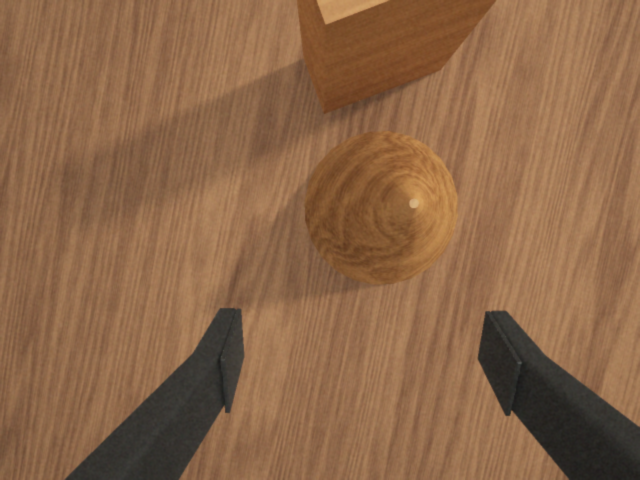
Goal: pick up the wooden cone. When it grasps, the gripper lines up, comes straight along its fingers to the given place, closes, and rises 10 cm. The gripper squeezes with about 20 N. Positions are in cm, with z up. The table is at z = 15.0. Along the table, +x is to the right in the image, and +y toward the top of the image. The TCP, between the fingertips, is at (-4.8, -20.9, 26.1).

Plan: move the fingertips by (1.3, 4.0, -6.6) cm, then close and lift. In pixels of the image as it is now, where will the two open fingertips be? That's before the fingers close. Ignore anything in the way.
(305, 188) and (458, 189)

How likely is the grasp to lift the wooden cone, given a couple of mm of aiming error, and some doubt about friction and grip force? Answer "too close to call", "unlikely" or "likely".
likely
